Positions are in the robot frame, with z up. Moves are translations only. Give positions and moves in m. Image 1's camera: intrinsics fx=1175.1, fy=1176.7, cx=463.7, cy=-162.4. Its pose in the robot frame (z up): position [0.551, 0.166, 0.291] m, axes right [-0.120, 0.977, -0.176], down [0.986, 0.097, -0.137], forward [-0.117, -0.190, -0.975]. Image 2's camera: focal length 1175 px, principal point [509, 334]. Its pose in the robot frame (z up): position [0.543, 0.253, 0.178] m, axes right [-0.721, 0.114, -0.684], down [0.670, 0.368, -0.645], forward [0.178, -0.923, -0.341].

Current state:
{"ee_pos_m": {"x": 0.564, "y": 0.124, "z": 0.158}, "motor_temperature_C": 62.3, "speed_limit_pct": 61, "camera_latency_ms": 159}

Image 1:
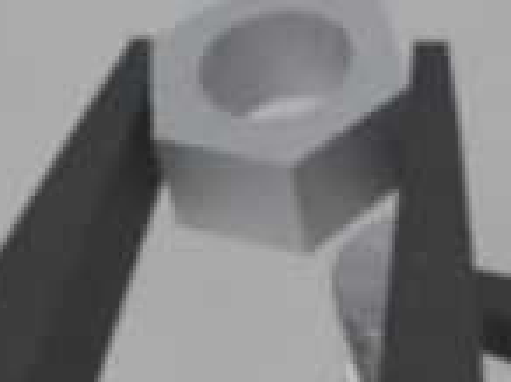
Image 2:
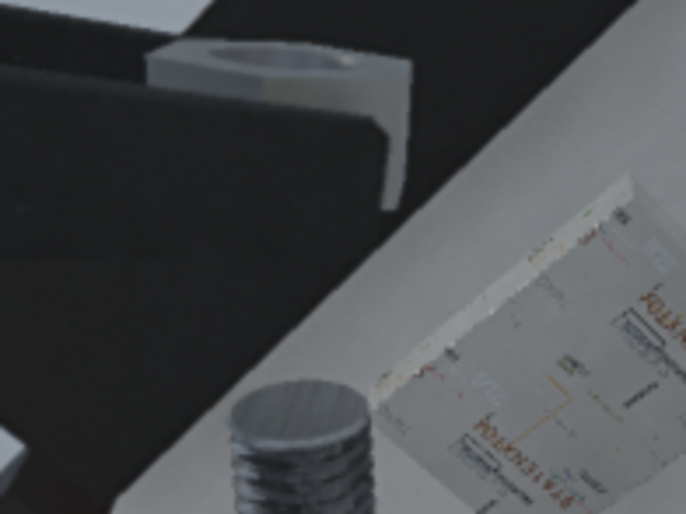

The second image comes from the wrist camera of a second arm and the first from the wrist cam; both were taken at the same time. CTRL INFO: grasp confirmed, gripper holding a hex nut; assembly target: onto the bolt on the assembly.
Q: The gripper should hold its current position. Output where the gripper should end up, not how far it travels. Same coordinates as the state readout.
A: {"x": 0.564, "y": 0.124, "z": 0.158}
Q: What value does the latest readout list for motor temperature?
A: 62.3 C
